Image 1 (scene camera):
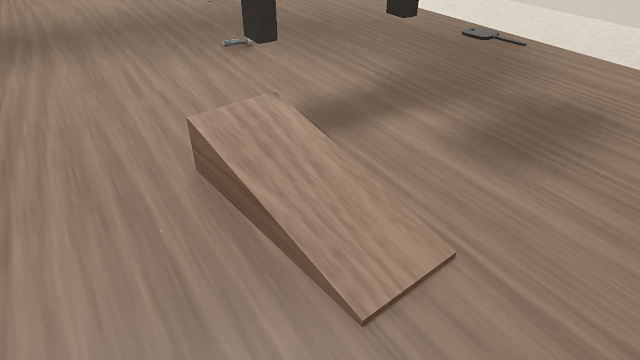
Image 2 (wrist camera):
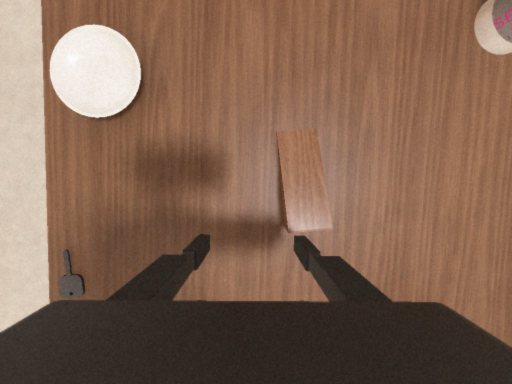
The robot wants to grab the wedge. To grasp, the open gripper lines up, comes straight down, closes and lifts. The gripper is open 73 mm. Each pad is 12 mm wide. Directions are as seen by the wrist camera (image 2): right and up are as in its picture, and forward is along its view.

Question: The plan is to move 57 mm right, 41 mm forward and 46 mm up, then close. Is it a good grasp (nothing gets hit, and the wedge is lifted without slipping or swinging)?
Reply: Yes
